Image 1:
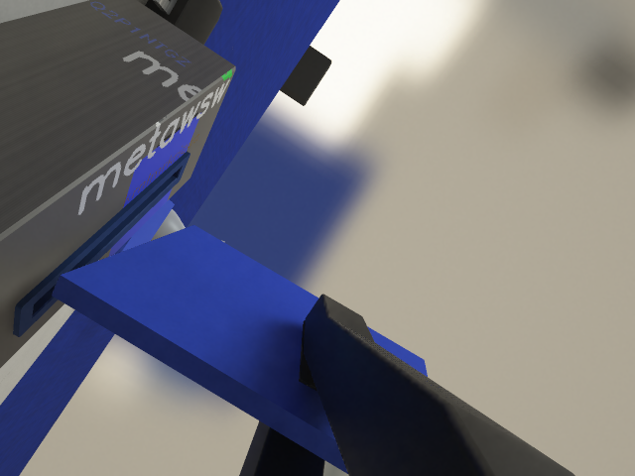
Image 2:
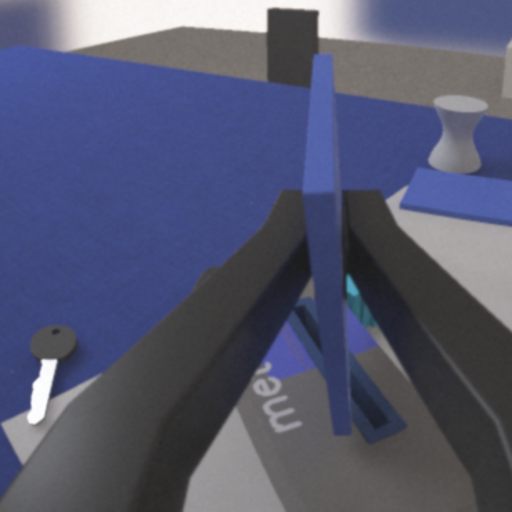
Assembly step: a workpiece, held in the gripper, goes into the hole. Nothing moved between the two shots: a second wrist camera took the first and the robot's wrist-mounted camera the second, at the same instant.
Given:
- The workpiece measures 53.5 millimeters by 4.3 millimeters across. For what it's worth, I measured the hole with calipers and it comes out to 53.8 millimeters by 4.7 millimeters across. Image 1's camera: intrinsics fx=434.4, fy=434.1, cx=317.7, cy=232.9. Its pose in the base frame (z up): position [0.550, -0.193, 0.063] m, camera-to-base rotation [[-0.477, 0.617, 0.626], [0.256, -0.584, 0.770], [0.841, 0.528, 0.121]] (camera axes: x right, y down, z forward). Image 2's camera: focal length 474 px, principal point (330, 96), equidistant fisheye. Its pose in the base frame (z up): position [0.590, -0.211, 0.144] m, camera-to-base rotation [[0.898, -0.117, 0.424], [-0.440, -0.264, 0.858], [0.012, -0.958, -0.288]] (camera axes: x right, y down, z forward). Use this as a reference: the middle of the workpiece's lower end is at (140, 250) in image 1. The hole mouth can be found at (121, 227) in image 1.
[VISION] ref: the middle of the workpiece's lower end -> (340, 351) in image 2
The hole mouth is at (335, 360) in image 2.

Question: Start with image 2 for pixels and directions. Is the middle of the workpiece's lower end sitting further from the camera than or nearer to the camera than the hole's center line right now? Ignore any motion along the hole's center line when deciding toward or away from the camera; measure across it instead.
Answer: Nearer

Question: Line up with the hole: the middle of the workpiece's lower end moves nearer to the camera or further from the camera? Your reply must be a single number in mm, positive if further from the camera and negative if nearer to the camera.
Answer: 2.6

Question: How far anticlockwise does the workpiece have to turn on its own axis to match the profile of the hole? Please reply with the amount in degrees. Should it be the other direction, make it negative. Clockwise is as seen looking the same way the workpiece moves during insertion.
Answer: 26

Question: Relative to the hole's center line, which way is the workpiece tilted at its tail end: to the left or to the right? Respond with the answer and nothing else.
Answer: Left

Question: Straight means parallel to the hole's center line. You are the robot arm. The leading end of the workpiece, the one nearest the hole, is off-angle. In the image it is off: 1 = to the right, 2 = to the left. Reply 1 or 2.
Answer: 1

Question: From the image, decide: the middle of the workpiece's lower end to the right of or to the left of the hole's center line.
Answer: Right

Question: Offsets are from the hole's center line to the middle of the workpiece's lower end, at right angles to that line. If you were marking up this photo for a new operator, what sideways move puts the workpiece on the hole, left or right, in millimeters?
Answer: Left, 1.5 mm

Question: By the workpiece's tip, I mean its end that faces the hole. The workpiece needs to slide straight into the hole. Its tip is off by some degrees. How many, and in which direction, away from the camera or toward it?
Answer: 9 degrees, away from the camera.

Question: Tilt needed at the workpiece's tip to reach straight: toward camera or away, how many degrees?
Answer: Toward, 9°
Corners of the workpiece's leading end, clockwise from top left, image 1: (59, 274), (193, 224), (187, 237), (50, 295)
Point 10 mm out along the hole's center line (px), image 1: (159, 249)
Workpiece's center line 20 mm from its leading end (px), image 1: (214, 294)
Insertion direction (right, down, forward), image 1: [-0.84, -0.53, -0.12]
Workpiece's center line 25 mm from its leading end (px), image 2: (336, 295)
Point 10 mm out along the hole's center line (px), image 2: (335, 337)
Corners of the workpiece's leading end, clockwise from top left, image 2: (332, 283), (345, 282), (351, 435), (333, 436)
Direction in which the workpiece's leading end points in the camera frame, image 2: [0.06, 0.90, 0.42]
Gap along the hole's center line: 6.8 mm
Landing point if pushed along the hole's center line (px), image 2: (340, 366)
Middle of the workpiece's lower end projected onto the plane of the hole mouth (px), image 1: (113, 235)
